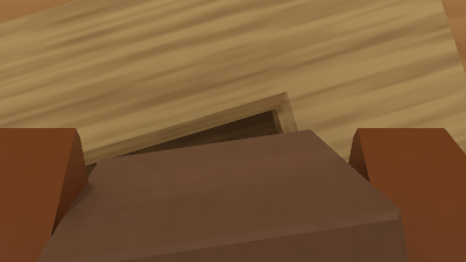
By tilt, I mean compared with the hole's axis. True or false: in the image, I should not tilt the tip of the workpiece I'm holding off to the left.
True

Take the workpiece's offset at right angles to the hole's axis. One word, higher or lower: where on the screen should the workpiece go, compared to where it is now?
lower

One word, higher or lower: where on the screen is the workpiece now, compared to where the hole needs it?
higher

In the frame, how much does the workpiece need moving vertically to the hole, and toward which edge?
0.8 mm, toward the bottom edge

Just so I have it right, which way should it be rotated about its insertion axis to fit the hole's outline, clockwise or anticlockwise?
Anticlockwise

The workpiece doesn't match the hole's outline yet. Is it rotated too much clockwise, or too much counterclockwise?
It's rotated too much clockwise.

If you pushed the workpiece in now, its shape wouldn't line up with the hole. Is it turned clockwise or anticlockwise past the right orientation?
It's turned clockwise past it.

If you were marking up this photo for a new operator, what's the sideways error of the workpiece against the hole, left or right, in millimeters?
Right, 2.5 mm
